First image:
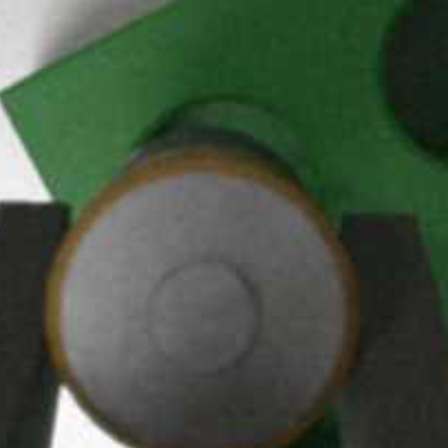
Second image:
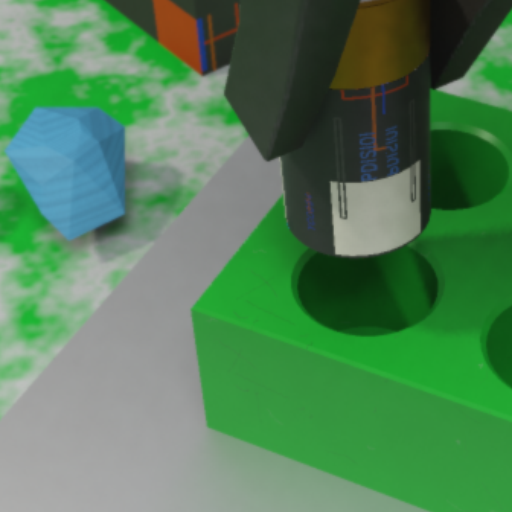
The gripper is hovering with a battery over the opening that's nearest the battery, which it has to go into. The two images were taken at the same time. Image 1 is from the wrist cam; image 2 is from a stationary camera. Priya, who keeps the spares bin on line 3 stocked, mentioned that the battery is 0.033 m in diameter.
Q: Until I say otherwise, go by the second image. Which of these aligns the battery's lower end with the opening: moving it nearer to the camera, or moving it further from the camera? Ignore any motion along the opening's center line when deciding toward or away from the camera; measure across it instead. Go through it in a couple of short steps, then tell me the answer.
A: Tip at (358, 212), opening at (367, 280)
Gap along the axis ≈ 23.7 mm
Pushed straight in, it lands at (358, 286)
Its miss has a component of 6.3 px nearer to the camera
Scale that way ≈ 2.91 px/mm
Offset = 6.3 / 2.91 = 2.2 mm
Answer: further

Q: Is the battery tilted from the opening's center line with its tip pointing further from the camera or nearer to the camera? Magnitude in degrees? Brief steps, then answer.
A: If it were straight, the battery would be seen about 49° from end-on
It's seen about 52° from end-on
Its tail end leans 52 - 49 = 3° further from the camera, so its tip points nearer to the camera
Answer: 3° nearer

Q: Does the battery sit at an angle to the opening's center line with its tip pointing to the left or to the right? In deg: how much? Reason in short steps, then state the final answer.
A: Tip at (358, 212)
30 mm back along its center line: (352, 100)
If it were straight, that would be at (358, 105)
The difference has a component of 5.7 px to the left
At about 4.75 px/mm, that's 5.7 / 4.75 = 1.2 mm
Its tail end leans asin(1.2 / 30) = 2° that way, so its tip points to the right
Answer: 2° right
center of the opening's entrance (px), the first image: (225, 204)
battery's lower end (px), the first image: (206, 234)
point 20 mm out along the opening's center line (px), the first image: (226, 227)
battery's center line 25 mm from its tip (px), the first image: (204, 260)
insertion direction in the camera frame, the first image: [0.00, -0.13, 0.99]
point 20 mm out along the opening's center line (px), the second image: (368, 218)
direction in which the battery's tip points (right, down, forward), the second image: [0.02, 0.74, 0.67]
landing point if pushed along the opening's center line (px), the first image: (206, 206)

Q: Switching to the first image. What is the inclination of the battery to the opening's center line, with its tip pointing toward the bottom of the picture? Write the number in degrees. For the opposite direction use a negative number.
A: 4

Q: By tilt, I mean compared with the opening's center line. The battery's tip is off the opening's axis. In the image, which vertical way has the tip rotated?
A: Down
